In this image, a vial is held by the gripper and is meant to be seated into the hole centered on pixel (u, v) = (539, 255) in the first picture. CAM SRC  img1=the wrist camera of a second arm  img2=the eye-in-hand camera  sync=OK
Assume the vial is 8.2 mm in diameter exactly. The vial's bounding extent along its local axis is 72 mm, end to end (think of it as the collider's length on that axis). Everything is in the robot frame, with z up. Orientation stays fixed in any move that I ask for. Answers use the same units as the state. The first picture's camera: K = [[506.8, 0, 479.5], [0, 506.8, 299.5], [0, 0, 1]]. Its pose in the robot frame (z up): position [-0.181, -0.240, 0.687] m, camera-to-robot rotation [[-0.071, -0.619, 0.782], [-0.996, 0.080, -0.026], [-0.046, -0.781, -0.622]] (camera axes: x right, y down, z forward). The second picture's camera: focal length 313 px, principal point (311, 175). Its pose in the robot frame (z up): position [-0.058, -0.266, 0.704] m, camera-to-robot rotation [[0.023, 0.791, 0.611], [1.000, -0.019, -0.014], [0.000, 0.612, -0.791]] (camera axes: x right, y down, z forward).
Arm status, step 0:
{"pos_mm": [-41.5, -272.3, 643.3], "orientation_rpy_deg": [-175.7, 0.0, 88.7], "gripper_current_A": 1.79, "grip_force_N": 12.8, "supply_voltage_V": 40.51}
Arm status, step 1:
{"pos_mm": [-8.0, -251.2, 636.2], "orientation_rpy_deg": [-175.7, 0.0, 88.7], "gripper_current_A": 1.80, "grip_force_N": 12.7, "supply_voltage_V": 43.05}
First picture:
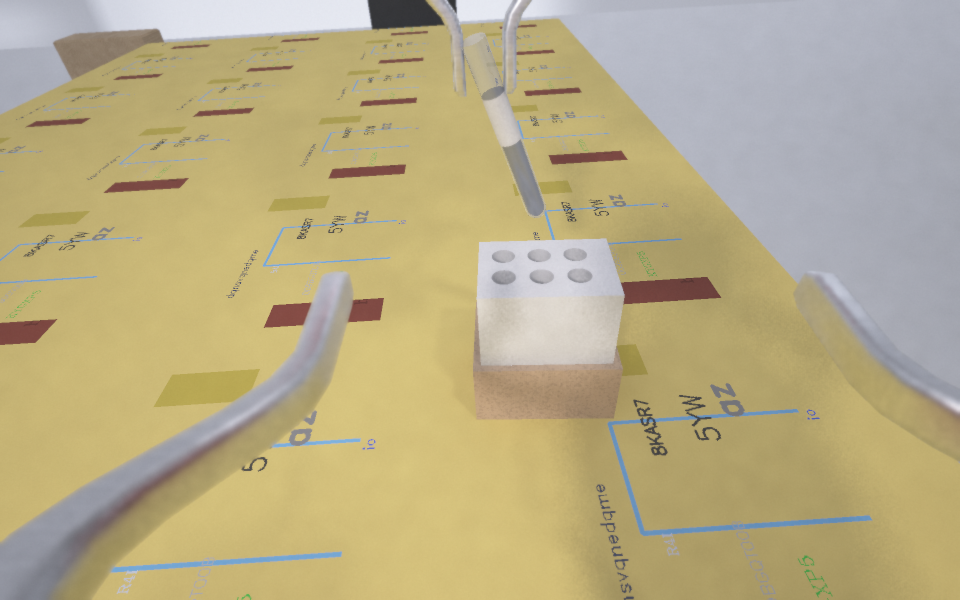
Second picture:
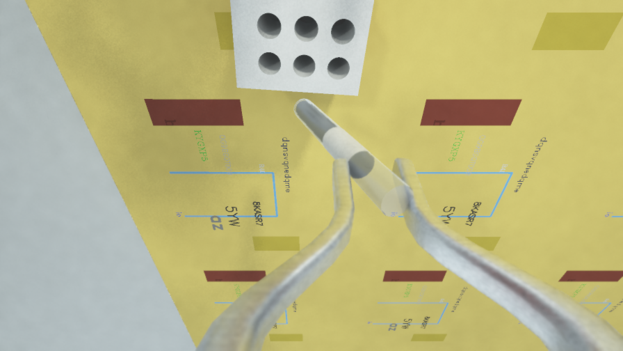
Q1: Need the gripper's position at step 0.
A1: [-41.5, -272.3, 643.3]

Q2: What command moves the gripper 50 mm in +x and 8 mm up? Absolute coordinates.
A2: [42.0, -251.2, 644.2]

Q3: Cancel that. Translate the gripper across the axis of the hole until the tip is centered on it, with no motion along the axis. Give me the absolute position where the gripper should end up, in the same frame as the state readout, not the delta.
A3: [-20.6, -249.7, 636.2]
